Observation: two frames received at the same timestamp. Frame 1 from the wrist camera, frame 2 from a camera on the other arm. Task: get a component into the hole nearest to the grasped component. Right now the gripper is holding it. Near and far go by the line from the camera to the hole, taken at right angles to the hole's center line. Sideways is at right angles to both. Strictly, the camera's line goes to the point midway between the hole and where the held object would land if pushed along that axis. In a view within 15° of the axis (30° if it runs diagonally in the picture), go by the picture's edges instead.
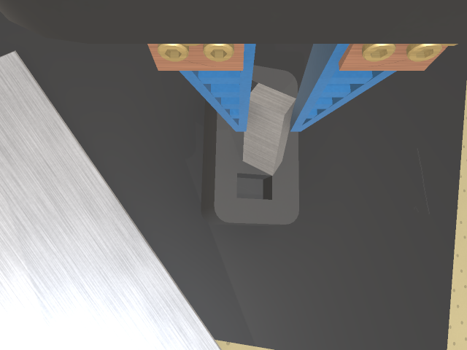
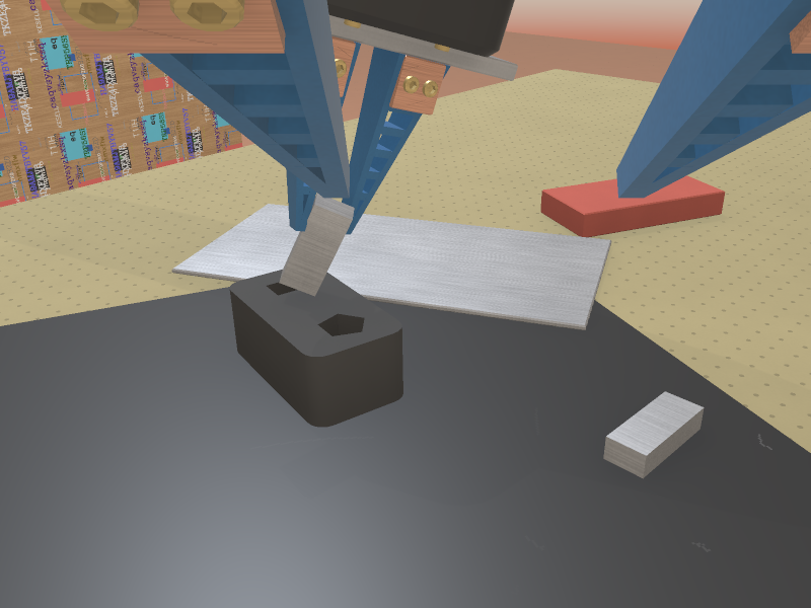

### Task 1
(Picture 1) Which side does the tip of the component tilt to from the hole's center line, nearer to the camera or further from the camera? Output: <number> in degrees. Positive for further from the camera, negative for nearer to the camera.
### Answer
4
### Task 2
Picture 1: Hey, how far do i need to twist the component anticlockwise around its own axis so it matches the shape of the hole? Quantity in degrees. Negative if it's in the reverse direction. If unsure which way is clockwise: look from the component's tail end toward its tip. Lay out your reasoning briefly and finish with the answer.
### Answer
Across its tip, its midline runs from (247, 153) to (277, 168)
Matched to the hole, that would run from (245, 161) to (279, 160)
So it's rolled about 33° clockwise
Final answer: 33
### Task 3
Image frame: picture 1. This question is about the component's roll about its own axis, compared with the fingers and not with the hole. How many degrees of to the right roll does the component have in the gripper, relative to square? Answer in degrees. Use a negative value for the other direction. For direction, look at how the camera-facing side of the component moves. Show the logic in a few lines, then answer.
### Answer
Across its tip, its midline runs from (247, 153) to (277, 168)
Square in the fingers, that would run from (245, 161) to (279, 161)
So it's rolled about 31° to the left
Final answer: -31
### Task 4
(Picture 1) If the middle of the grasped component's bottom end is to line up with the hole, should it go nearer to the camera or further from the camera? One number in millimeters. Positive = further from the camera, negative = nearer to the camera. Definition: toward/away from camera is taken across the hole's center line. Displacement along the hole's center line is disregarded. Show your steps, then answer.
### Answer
Picture 1: tip at (262, 161), hole at (254, 186)
Picture 2: tip at (298, 283), hole at (290, 285)
Let g be the gap along the axis, d the offset away from picture 1's camera, and s the offset downward in picture 1
s ≈ -8.1 mm
In picture 1 it looks 6.4 mm out along the axis: 0.37 g + 0.93 d + 0.07 s = 6.4
In picture 2 it looks 0.5 mm out along the axis: 0.91 g - 0.33 d + 0.26 s = 0.5
Solving: g = 4.9 mm, d = 5.6 mm
Final answer: -5.6
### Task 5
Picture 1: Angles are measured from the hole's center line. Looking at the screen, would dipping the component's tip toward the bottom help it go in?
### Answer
No
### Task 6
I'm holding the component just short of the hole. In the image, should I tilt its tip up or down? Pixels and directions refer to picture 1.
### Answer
Up
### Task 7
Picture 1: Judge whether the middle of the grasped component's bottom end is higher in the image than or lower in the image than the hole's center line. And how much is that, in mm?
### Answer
Higher, 8.1 mm
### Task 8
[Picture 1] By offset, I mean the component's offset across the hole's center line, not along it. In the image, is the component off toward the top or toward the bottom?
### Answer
Top
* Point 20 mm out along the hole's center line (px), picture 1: (274, 179)
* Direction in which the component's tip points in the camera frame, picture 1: [-0.01, 0.53, 0.85]
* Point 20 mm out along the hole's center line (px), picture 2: (286, 234)
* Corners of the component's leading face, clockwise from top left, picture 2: (282, 269), (317, 283), (315, 296), (279, 282)
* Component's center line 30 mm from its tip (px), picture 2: (329, 216)
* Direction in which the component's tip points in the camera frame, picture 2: [-0.42, 0.73, 0.54]
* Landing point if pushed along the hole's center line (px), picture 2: (299, 295)
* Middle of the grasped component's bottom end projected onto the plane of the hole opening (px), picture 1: (258, 163)
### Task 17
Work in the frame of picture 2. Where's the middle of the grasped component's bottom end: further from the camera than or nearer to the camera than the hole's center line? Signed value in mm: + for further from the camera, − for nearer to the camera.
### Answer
-9.4
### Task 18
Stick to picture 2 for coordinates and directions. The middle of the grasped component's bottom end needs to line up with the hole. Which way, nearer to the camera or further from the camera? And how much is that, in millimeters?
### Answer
Further, 9.4 mm
